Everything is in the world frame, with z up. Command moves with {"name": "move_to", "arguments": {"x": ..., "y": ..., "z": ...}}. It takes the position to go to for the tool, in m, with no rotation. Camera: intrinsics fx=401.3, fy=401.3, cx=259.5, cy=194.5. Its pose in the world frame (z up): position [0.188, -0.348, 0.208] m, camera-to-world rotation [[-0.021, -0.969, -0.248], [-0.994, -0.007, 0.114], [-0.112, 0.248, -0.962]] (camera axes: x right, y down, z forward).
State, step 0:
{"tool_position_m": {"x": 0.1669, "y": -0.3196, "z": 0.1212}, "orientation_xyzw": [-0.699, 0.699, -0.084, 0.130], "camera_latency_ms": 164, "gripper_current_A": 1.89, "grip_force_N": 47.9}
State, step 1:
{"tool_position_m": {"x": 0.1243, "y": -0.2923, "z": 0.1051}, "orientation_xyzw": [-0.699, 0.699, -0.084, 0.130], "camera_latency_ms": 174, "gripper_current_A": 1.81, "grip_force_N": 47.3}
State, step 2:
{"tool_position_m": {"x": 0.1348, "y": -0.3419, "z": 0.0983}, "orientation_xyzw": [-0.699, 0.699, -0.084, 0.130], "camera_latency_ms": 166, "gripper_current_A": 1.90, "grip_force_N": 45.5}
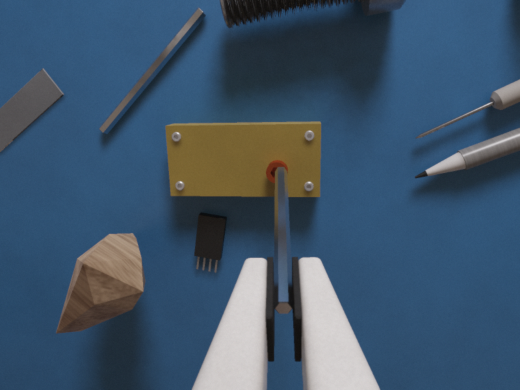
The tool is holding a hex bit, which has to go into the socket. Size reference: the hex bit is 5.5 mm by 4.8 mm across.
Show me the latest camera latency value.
166 ms
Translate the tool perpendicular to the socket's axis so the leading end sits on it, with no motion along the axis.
{"name": "move_to", "arguments": {"x": 0.1322, "y": -0.3392, "z": 0.0983}}
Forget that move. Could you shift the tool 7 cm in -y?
{"name": "move_to", "arguments": {"x": 0.1348, "y": -0.4119, "z": 0.0983}}
